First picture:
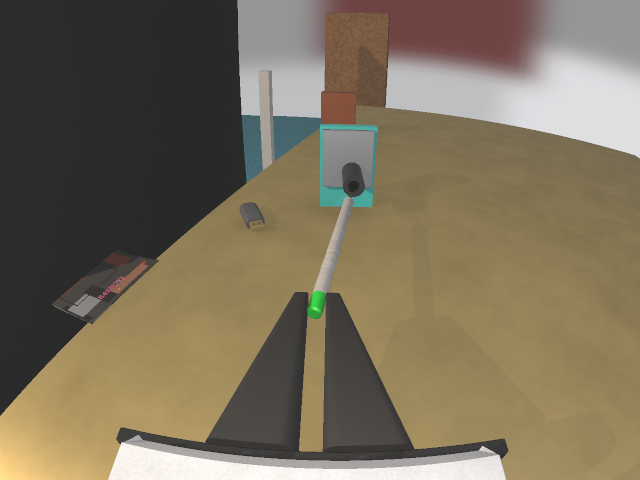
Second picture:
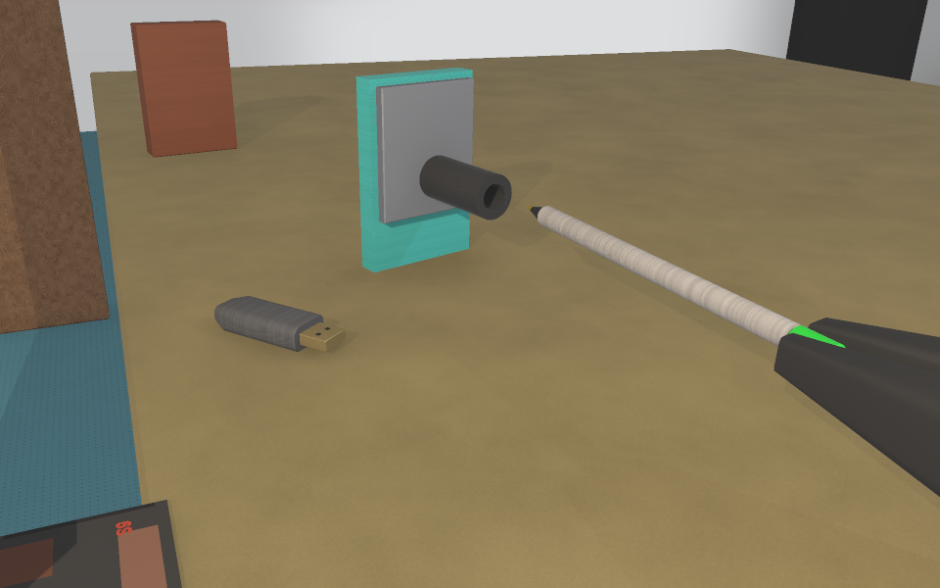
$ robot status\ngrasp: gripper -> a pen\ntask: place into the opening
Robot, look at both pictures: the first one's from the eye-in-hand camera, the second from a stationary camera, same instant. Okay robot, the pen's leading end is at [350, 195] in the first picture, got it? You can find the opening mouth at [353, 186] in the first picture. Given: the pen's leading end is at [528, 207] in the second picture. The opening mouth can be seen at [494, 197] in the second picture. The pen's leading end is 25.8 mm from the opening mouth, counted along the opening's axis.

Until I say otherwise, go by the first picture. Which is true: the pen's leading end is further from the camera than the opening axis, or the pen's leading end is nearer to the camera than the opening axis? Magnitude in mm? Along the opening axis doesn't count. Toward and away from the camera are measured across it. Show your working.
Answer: The first picture: leading end at [350, 195], opening at [353, 186]
The second picture: leading end at [528, 207], opening at [494, 197]
Let g be the gap along the axis, d the offset away from the first picture's camera, and s the offset to the right in the first picture
s ≈ -3.8 mm
In the first picture it looks 6.6 mm out along the axis: 0.38 g + 0.92 d + 0.01 s = 6.6
In the second picture it looks 14.1 mm out along the axis: 0.69 g + 0.4 d + 0.6 s = 14.1
Solving: g = 25.7 mm, d = -3.4 mm
=> Nearer, 3.4 mm

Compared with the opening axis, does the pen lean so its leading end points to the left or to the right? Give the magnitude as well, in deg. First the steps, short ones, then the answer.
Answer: Leading end at [350, 195]
50 mm back along its center line: [342, 223]
If it were straight, that would be at [354, 224]
The difference has a component of 11.9 px to the left
At about 1.44 px/mm, that's 11.9 / 1.44 = 8.3 mm
Its back end leans asin(8.3 / 50) = 10° that way, so its leading end points to the right
=> Right, 10°

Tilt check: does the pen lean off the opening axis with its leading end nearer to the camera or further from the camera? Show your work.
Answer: Leading end at [350, 195]
50 mm back along its center line: [342, 223]
If it were straight, that would be at [354, 224]
The difference has a component of 1.8 px nearer to the camera
At about 1.27 px/mm, that's 1.8 / 1.27 = 1.4 mm
Its back end leans asin(1.4 / 50) = 2° that way, so its leading end points further from the camera
=> Further
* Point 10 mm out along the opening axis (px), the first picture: [354, 191]
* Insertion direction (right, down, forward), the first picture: [0.01, -0.51, 0.86]
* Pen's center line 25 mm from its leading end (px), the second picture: [565, 225]
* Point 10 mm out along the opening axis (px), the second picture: [510, 202]
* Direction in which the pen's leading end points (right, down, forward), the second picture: [-0.49, -0.35, 0.80]
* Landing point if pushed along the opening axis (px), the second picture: [486, 192]
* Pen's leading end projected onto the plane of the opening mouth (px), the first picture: [349, 183]
